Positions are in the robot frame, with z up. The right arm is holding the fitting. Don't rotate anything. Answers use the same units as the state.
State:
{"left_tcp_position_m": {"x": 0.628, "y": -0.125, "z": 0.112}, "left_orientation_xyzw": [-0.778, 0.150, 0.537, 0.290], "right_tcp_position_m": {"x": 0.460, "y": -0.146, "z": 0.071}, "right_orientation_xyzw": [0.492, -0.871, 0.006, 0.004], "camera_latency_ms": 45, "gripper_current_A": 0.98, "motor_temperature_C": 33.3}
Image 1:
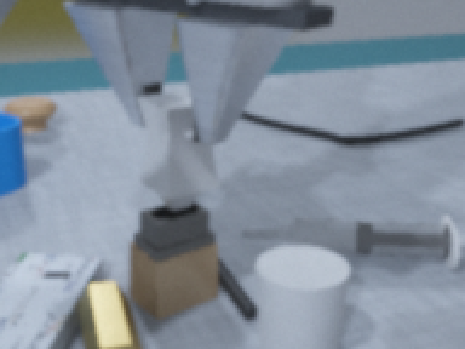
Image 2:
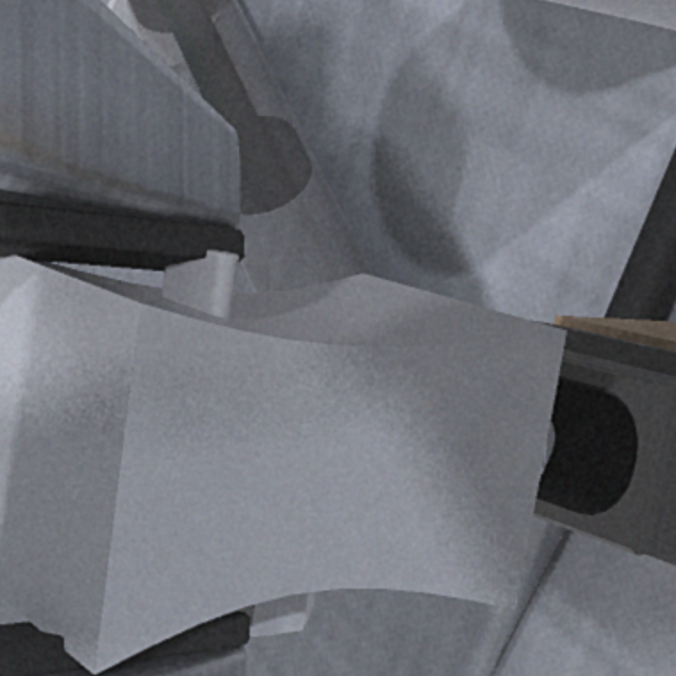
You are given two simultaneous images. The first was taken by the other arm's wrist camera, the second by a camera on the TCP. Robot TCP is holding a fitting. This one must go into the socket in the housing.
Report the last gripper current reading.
0.98 A

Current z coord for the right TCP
0.071 m

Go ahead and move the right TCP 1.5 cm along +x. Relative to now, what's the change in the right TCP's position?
{"x": 0.015, "y": 0.000, "z": 0.000}
